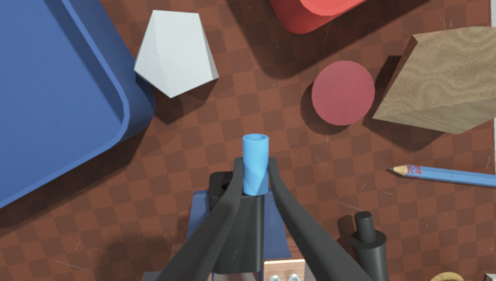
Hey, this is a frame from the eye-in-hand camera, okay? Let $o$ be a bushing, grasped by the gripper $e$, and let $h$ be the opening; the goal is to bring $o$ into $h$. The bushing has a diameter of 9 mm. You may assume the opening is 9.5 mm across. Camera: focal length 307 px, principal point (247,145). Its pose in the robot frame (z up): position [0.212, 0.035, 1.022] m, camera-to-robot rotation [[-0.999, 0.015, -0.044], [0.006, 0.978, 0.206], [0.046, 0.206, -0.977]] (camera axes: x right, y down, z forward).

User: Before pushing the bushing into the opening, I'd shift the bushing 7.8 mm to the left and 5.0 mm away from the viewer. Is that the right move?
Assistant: Yes. It's already straight, so go ahead.
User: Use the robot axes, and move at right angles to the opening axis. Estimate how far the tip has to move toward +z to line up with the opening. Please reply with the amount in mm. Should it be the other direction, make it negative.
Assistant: -5.2
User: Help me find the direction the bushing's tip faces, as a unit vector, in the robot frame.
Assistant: [-0.01, 0.99, -0.11]
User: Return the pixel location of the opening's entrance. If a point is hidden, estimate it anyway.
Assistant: (234,185)
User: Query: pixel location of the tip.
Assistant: (255,189)
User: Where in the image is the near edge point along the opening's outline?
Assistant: (234,191)
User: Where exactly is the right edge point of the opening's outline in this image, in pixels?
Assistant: (247,185)
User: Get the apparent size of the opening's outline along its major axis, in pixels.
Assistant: 25 px
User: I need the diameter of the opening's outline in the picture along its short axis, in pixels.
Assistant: 11 px
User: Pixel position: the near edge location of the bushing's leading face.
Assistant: (256,195)
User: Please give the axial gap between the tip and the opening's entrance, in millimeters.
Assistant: 0.6 mm
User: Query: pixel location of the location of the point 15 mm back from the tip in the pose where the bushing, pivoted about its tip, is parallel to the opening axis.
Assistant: (255,151)
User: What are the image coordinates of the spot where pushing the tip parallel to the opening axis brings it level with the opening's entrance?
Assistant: (255,191)
